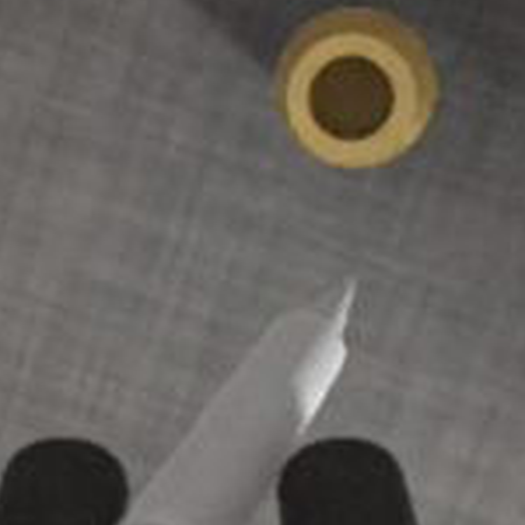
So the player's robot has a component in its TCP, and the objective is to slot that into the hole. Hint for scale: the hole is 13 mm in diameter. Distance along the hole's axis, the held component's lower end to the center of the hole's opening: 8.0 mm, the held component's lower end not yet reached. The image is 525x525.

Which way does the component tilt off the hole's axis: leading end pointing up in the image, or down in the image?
Up
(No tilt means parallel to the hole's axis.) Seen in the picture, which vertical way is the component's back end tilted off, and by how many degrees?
Down, 8°
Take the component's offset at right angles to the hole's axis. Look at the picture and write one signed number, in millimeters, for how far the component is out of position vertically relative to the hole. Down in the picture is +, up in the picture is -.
+26 mm
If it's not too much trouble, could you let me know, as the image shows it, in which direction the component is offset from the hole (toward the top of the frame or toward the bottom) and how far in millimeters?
Toward the bottom of the frame, 26 mm
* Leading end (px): [349, 281]
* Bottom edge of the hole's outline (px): [350, 141]
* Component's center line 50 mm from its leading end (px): [249, 430]
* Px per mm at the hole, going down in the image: 6.7
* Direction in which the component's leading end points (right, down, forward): [0.33, -0.29, 0.90]
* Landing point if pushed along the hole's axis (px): [350, 270]
